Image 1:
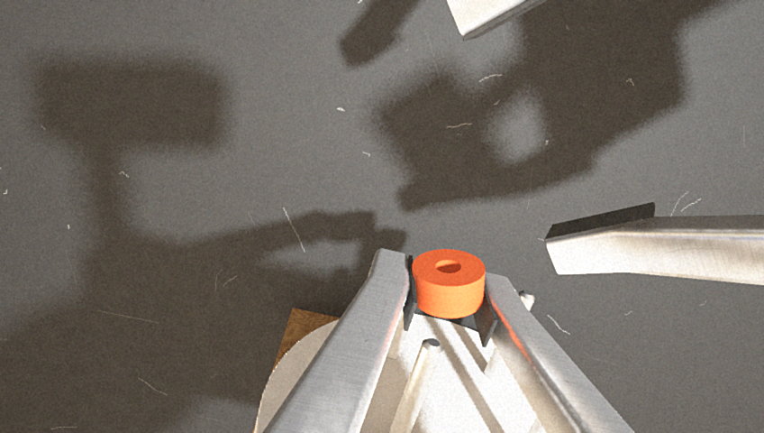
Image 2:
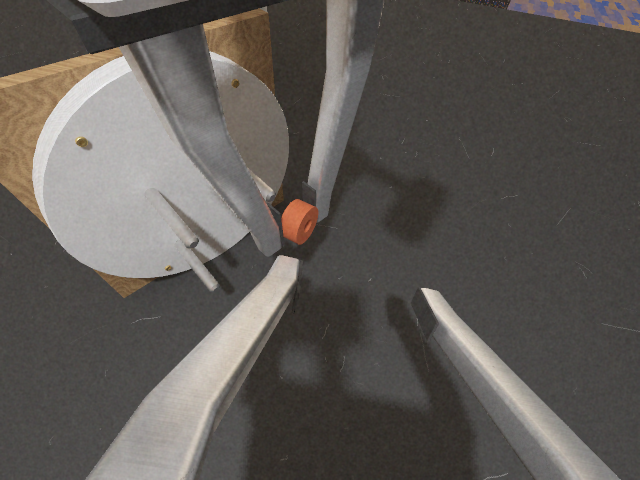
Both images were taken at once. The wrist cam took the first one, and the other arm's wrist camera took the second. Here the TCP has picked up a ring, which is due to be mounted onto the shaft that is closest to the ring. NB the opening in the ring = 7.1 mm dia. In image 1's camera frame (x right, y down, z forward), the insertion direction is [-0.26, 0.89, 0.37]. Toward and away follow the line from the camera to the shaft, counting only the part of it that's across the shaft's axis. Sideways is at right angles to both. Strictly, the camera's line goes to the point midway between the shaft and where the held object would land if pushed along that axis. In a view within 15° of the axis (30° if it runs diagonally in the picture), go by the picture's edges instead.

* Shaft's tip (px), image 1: (433, 342)
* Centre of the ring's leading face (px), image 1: (447, 297)
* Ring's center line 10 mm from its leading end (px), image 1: (448, 266)
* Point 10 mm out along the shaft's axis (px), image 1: (444, 314)
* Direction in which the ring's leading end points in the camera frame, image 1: [0.03, 0.91, 0.41]
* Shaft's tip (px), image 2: (272, 198)
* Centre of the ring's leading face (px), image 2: (290, 217)
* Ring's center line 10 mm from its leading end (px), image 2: (307, 225)
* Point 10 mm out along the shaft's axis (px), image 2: (284, 209)
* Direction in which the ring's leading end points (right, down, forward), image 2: [-0.86, -0.42, 0.30]
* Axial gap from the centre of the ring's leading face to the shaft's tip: 14.0 mm
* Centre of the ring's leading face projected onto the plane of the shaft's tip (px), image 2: (273, 201)
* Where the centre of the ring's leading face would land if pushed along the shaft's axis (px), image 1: (432, 336)

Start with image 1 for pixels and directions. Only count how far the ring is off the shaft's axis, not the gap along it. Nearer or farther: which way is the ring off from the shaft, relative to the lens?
Farther

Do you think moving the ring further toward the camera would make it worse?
No

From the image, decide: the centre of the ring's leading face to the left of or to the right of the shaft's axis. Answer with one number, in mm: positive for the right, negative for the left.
-1.0

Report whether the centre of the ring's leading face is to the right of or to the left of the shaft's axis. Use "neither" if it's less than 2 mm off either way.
neither

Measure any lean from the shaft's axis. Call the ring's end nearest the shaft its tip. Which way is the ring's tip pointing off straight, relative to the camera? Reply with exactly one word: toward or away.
away

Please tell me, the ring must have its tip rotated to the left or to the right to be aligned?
To the left.
